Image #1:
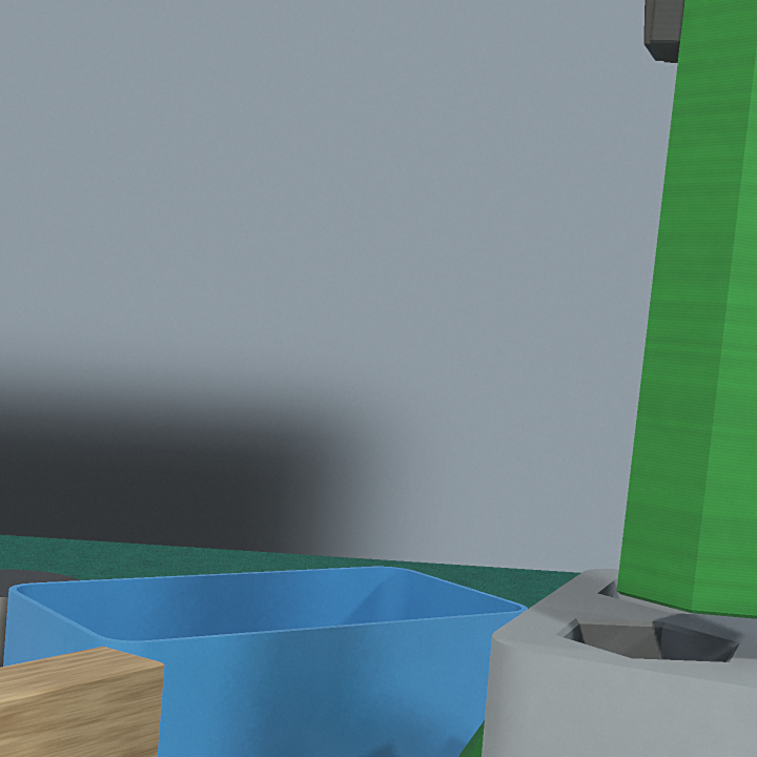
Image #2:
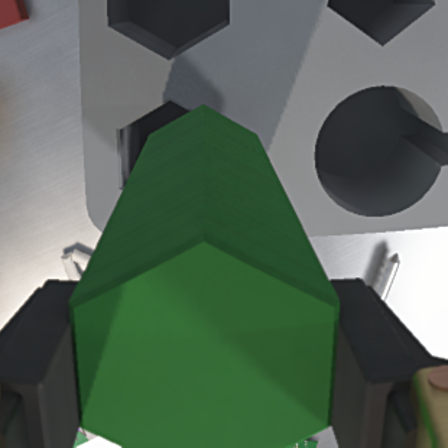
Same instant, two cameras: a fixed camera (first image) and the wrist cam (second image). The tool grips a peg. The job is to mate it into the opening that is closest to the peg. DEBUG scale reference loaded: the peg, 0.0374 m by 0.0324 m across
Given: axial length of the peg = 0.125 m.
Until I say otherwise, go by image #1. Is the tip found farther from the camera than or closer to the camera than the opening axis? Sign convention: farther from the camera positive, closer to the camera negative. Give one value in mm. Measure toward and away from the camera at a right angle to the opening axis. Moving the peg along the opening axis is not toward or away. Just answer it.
-0.9
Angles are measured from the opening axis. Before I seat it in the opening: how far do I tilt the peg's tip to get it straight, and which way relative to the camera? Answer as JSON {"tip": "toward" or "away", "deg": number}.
{"tip": "away", "deg": 2}
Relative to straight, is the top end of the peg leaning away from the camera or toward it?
It leans 2 degrees away from the camera.
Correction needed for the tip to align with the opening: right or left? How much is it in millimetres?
left, 10.3 mm
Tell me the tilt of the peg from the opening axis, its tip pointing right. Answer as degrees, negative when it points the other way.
-1
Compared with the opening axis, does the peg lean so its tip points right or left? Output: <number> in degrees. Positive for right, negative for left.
-1
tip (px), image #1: (704, 601)
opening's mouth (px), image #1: (648, 638)
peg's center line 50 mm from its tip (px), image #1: (732, 356)
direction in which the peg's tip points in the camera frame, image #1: [-0.11, 0.99, 0.01]
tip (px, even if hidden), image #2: (203, 164)
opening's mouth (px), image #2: (171, 158)
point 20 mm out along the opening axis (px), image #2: (166, 175)
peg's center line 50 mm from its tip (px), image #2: (203, 210)
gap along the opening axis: 9.1 mm
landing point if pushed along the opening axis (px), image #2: (204, 157)
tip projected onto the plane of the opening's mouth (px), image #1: (700, 646)
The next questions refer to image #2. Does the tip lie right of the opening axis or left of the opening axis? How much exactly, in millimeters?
right, 10.3 mm
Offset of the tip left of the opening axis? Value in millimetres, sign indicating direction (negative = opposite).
-10.3
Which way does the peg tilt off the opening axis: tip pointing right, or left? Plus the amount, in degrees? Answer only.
left, 1 degree
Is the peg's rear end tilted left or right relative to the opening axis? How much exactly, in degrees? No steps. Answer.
right, 1 degree
